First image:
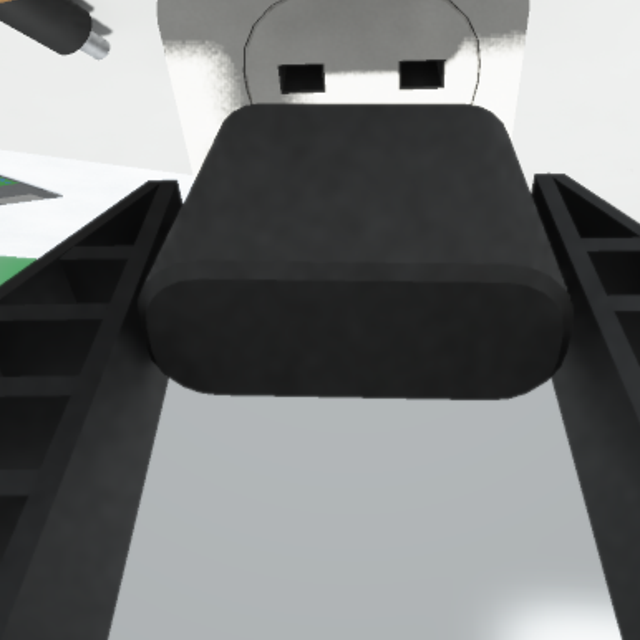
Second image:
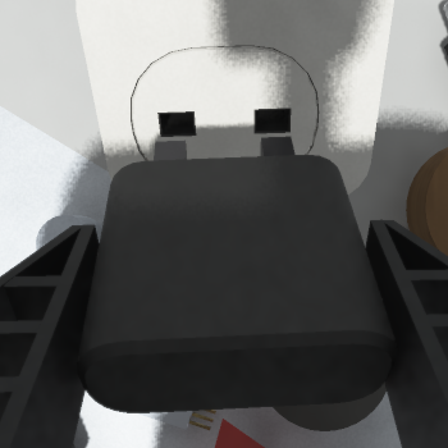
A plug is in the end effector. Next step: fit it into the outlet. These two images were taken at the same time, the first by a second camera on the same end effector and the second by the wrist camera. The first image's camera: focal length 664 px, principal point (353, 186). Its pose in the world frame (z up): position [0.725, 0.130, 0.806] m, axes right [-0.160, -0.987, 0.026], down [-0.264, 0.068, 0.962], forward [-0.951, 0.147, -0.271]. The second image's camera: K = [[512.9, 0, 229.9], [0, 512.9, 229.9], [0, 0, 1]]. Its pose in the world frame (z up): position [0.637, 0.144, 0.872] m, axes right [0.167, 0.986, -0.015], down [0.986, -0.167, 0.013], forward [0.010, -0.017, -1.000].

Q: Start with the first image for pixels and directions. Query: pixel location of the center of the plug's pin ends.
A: (364, 113)
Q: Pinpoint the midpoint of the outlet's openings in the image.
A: (361, 77)
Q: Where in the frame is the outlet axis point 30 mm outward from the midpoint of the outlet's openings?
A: (365, 176)
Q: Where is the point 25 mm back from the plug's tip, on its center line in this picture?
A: (360, 188)
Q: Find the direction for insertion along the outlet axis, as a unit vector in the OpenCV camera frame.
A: [-0.01, -0.63, 0.78]
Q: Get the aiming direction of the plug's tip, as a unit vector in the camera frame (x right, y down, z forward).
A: [0.04, -0.51, 0.86]
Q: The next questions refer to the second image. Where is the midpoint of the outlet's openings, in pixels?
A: (224, 122)
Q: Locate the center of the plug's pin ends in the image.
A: (223, 145)
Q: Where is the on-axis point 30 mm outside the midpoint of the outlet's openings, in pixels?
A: (224, 191)
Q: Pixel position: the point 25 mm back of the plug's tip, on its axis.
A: (229, 227)
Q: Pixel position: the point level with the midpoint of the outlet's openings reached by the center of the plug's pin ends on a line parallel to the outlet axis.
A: (223, 121)
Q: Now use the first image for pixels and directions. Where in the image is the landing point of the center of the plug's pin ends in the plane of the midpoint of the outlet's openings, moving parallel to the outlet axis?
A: (363, 78)
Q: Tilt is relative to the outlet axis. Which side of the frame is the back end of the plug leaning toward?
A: Left
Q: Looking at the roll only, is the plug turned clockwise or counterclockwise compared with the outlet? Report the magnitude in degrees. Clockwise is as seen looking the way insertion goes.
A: 1° clockwise
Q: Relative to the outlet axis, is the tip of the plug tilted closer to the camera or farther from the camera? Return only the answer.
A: Farther
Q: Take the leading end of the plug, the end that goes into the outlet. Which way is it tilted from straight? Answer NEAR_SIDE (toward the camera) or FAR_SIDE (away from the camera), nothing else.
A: FAR_SIDE
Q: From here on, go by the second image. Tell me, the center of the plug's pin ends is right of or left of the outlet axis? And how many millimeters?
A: 0 mm
